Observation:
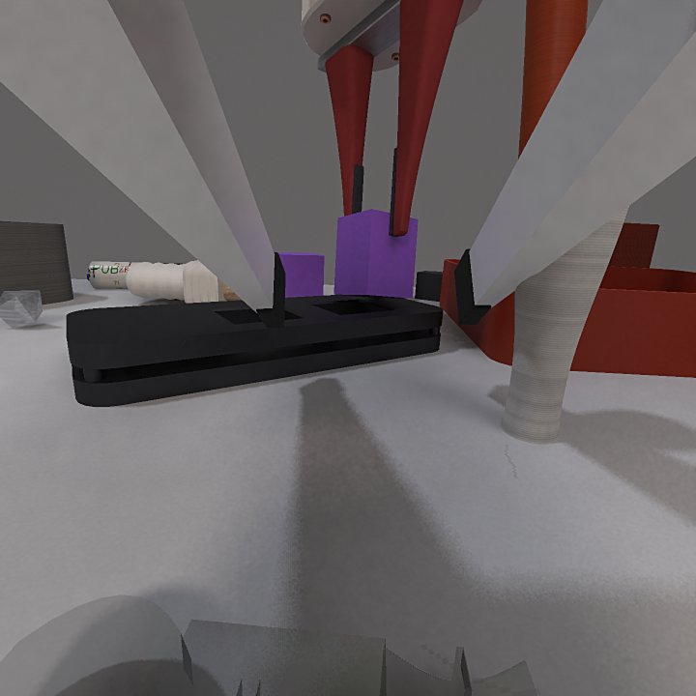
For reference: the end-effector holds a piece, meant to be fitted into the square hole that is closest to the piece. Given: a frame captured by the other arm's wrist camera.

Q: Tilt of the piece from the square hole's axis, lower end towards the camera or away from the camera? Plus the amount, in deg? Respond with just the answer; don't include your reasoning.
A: 10° towards

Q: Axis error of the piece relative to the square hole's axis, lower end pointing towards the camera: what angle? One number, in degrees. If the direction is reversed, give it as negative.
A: +10

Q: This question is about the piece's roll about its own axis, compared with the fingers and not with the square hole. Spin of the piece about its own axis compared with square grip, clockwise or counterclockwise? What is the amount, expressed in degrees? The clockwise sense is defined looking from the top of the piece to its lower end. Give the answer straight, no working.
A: 1° clockwise

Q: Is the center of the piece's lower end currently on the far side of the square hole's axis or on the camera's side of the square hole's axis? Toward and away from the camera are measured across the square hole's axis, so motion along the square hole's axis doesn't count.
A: Far side
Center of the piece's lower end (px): [372, 296]
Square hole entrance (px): [350, 306]
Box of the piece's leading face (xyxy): [333, 294, 412, 298]
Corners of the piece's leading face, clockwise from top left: [333, 294], [367, 294], [412, 298], [377, 297]
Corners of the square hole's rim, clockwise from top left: [308, 302], [358, 299], [395, 309], [340, 314]
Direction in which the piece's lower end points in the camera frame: [-0.05, 0.99, 0.10]
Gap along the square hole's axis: 3.5 mm
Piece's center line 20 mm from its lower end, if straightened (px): [375, 253]
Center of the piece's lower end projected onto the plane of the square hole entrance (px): [372, 303]
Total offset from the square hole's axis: 14.2 mm
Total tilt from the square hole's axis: 10°
